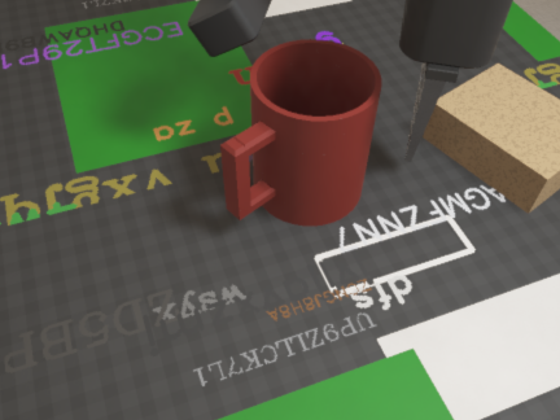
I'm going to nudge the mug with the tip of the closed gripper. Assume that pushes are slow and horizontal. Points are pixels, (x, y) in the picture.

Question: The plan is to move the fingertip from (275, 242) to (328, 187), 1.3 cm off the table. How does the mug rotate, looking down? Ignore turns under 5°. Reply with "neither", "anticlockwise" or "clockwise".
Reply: anticlockwise
